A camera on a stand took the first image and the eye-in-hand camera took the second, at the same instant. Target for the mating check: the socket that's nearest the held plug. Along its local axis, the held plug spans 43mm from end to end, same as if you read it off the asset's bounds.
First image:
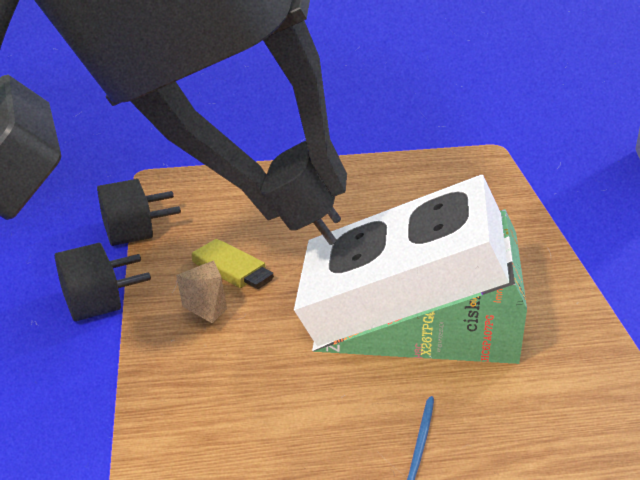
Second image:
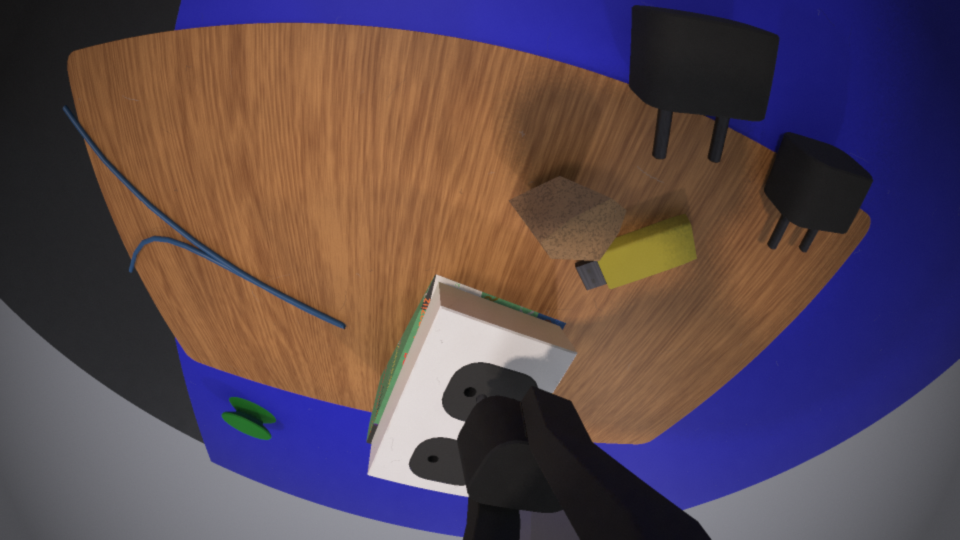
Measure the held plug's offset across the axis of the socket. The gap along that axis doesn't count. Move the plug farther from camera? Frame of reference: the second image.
Yes

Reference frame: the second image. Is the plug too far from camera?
No

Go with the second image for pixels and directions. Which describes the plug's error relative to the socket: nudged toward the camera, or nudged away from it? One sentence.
It's nudged toward the camera.

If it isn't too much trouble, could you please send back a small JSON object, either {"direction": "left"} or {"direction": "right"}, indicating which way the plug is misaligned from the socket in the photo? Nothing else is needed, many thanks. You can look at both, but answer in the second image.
{"direction": "right"}

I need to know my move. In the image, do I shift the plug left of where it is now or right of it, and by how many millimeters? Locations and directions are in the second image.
Left of it, 4.0 mm

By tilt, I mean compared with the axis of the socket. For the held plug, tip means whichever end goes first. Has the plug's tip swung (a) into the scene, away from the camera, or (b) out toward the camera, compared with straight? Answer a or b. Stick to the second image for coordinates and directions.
a

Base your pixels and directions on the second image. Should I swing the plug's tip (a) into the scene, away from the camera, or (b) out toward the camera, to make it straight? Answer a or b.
b

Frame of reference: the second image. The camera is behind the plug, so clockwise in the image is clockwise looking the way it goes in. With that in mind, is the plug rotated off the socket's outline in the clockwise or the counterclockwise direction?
It's rotated off in the clockwise direction.

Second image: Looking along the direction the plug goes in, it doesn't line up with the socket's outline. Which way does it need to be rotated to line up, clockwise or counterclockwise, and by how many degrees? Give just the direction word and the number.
counterclockwise 2

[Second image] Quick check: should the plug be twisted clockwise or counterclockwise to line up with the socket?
counterclockwise

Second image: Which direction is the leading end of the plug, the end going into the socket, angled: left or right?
left

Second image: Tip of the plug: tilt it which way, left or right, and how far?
4° to the right
